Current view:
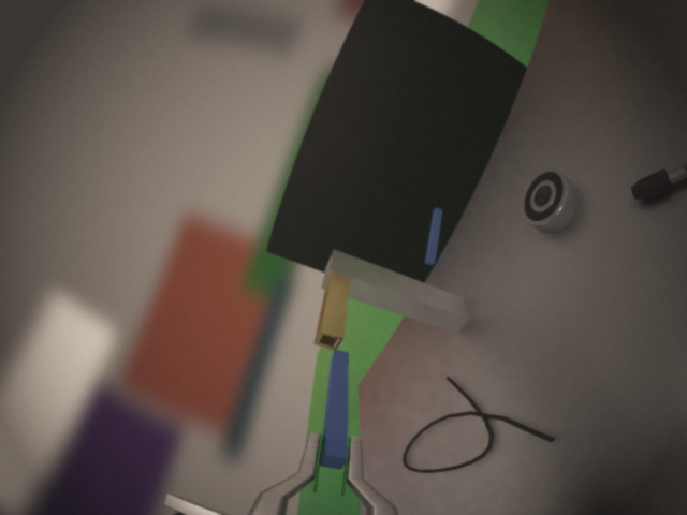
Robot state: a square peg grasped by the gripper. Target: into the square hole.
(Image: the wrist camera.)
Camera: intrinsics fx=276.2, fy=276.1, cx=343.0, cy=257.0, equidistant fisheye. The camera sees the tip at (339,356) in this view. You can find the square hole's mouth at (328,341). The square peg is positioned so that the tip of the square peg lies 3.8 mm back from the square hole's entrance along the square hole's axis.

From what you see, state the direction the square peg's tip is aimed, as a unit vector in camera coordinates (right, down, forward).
[0.02, -0.24, 0.97]

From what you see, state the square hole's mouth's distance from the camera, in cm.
16.9 cm

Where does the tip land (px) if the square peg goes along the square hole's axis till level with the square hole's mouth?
(340,351)

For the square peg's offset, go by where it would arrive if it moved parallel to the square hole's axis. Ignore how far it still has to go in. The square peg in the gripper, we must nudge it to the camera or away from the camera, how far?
To the camera, 8.7 mm.

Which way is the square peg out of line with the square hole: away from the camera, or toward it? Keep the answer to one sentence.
It is out of line away from the camera.

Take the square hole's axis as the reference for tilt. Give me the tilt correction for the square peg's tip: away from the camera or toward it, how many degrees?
Toward the camera, 21°

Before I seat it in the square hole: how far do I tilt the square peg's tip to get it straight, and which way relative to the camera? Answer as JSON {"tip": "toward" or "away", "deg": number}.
{"tip": "toward", "deg": 21}

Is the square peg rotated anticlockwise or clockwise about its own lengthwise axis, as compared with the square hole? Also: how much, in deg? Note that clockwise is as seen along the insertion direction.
Can't tell exactly from this view: probably between 15 deg clockwise and 14 deg anticlockwise. I'd look again from closer, or from another side.

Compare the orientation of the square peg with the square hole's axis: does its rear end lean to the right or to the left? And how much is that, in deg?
1 deg right

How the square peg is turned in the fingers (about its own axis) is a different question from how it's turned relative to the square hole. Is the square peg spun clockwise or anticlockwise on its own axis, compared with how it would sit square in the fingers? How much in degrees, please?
Unclear from this view: somewhere between 30 deg clockwise and 2 deg clockwise. I'd look again from closer, or from another side.

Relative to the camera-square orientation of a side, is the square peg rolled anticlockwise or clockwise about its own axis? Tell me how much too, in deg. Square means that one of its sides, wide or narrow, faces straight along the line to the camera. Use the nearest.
Can't tell exactly from this view: somewhere between 27 deg clockwise and 1 deg anticlockwise. I'd look again from closer, or from another side.
